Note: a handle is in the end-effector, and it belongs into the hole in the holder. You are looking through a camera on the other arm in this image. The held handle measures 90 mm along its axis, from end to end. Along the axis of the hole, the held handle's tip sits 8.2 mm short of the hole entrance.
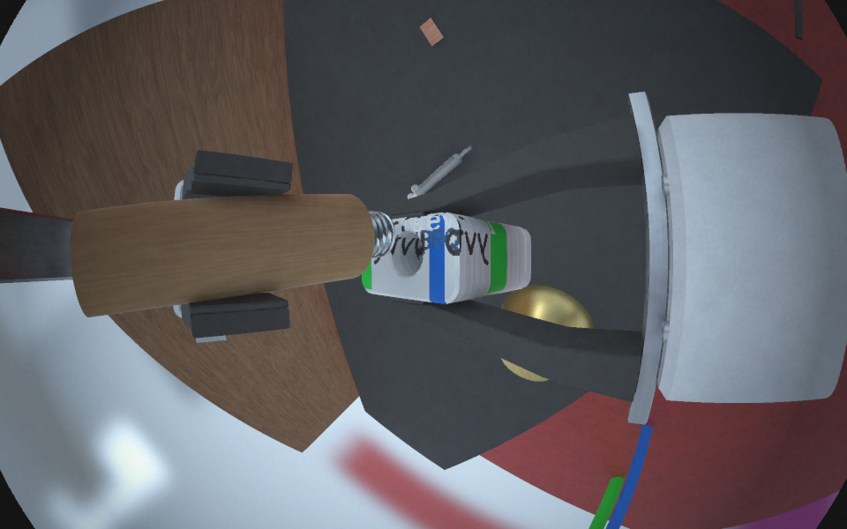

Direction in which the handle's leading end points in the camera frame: [0.60, -0.11, 0.80]

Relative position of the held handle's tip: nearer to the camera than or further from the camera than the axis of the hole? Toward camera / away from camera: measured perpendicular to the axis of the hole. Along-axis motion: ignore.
Further

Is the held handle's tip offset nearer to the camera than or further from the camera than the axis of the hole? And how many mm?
Further, 4.4 mm
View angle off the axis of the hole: 47°
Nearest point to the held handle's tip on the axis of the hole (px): (387, 253)
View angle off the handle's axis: 45°
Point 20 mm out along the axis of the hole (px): (358, 253)
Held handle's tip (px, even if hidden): (380, 234)

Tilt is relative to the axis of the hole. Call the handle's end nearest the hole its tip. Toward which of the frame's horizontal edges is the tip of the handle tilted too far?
Toward the top edge

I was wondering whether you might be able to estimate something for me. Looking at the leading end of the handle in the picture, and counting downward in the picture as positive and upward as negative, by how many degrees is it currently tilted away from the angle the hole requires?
-6°

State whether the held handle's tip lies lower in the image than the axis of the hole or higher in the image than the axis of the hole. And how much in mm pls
Higher, 6.6 mm

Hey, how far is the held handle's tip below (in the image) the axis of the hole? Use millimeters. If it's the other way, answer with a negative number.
-6.6
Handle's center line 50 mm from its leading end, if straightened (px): (232, 225)
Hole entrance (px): (405, 253)

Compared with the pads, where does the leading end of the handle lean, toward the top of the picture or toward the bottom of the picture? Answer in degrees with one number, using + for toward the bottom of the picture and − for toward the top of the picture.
-6

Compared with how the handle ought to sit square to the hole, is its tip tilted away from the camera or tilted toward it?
Away from the camera

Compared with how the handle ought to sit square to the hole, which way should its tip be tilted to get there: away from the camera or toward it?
Toward it
